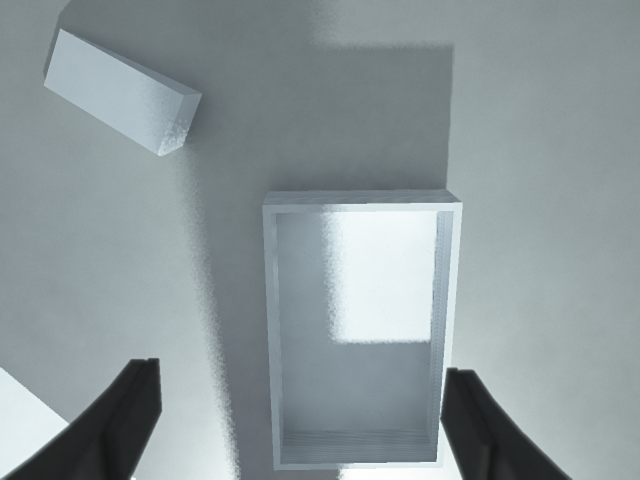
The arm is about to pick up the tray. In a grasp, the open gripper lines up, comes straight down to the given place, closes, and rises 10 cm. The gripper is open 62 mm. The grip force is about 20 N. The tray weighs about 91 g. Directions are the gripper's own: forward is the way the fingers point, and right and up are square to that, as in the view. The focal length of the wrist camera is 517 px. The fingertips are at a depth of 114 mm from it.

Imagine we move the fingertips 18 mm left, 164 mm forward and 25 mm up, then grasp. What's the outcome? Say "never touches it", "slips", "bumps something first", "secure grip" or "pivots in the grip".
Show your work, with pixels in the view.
Open fingertips: (214, 157) and (336, 162)
Their height above the table: 11 mm
Way in: clear.
Between the pads: nothing. They close 10 mm to the side of it.
Answer: never touches it
